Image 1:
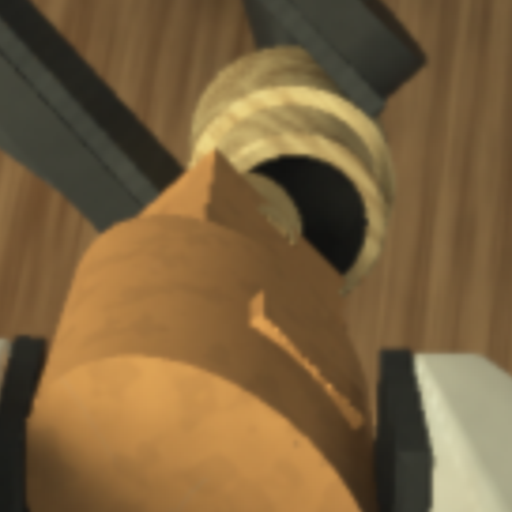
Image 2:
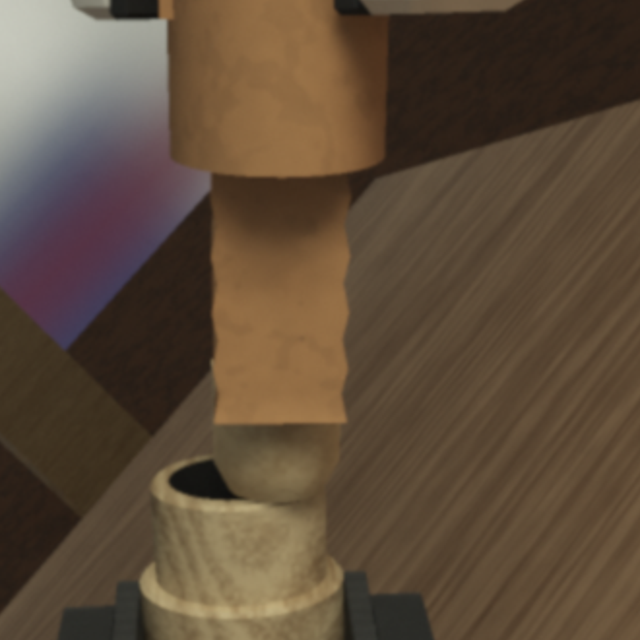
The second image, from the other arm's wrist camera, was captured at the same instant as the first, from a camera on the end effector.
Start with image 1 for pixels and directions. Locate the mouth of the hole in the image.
(294, 224)
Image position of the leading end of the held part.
(237, 222)
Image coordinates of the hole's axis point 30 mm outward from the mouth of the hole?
(307, 370)
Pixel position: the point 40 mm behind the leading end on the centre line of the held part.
(213, 432)
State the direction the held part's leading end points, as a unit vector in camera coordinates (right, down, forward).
[0.07, -0.16, 0.98]
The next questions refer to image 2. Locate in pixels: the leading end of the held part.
(276, 485)
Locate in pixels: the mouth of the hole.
(237, 477)
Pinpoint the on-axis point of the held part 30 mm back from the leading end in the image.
(276, 138)
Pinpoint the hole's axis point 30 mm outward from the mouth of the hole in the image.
(223, 139)
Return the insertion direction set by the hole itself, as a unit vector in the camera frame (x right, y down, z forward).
[0.04, 0.94, 0.34]
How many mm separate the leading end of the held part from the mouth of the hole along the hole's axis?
0.3 mm
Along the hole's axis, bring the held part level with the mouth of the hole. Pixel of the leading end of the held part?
(276, 488)
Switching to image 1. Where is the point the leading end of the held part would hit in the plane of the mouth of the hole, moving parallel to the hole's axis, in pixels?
(237, 221)
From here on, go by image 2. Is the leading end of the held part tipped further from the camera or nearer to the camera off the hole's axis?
further
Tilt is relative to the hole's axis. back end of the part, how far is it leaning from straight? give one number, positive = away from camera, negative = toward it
-2°
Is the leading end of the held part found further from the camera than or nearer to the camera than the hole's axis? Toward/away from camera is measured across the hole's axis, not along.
nearer
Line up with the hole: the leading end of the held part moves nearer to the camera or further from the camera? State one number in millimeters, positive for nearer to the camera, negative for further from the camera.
-3.5
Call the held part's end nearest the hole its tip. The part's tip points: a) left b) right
a
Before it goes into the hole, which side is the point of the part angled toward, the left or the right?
It's angled toward the left.
